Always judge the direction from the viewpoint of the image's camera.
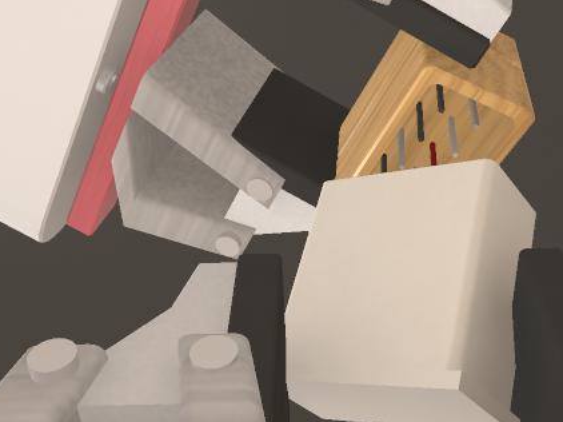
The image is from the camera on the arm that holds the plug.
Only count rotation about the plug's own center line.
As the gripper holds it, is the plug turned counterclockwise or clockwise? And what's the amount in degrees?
35° counterclockwise

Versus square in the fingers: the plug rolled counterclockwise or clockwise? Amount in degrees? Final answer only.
35° counterclockwise
